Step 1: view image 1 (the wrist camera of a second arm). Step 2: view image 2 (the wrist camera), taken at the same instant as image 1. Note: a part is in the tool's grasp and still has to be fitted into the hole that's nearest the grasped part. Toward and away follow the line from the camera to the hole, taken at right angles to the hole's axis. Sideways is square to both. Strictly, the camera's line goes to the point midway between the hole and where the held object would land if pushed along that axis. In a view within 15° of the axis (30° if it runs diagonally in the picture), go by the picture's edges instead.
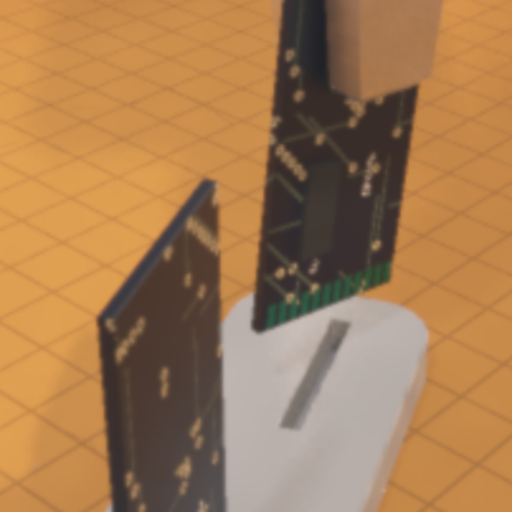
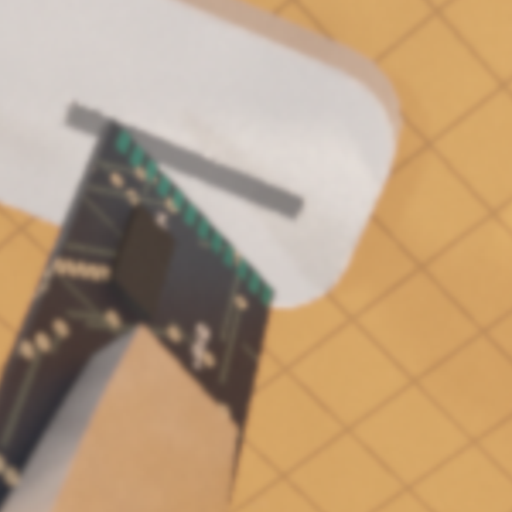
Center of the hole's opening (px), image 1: x=316, y=370
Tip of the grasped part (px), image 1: x=323, y=305
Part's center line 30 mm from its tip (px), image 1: x=348, y=104
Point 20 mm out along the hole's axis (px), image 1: x=318, y=247
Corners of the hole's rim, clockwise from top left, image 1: x=332, y=317, x=351, y=321, x=299, y=429, x=277, y=425
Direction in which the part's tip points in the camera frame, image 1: [-0.14, 0.88, 0.45]
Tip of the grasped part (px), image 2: x=191, y=209
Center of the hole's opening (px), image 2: x=185, y=162
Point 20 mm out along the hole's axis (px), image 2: x=141, y=247
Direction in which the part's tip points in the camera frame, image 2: [0.01, -0.58, 0.82]
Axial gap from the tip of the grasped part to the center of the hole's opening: 9.0 mm
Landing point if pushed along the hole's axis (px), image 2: x=209, y=173
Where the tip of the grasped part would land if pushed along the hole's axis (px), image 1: x=322, y=359
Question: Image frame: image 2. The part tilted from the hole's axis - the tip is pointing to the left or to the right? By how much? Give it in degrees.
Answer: Left, 5°
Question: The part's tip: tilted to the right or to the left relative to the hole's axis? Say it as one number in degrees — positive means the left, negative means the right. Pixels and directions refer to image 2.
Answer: 5
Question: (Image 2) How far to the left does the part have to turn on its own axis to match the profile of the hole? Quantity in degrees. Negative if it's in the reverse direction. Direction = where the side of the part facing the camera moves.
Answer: 31
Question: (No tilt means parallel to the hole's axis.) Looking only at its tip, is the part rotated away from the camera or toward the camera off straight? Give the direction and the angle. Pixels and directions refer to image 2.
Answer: Toward the camera, 4°
